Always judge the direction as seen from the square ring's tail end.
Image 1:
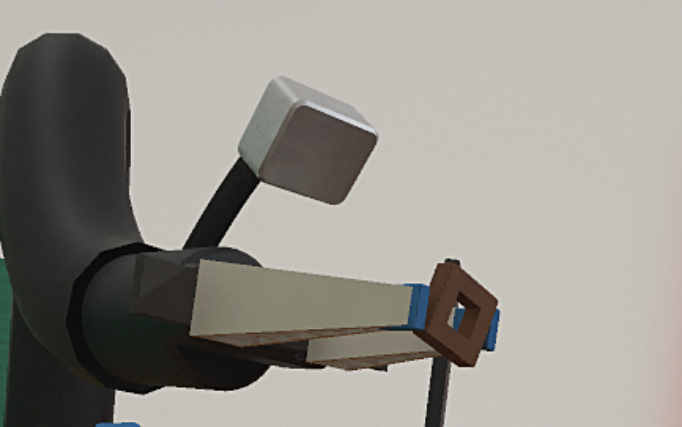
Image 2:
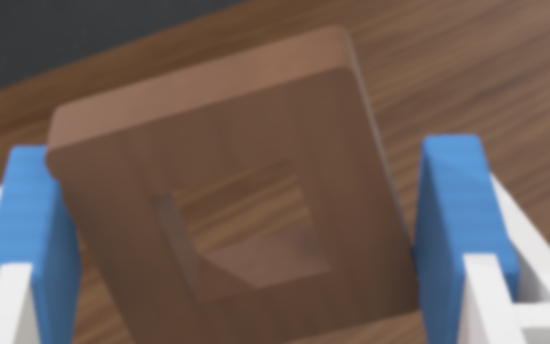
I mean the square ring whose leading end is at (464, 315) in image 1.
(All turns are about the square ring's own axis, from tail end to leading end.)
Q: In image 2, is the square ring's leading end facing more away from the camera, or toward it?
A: away
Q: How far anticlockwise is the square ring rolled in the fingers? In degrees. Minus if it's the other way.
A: 17
